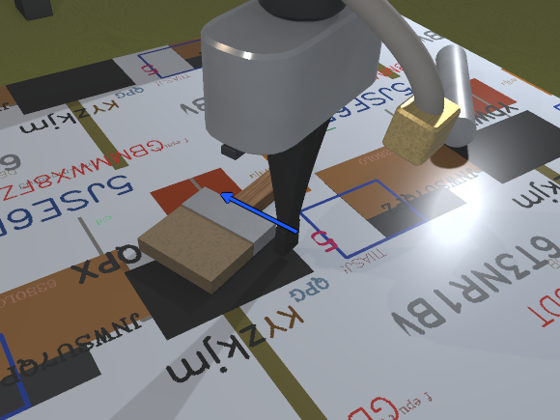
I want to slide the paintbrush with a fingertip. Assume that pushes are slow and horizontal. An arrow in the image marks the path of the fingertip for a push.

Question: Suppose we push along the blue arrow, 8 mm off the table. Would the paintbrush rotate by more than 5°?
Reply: Yes.
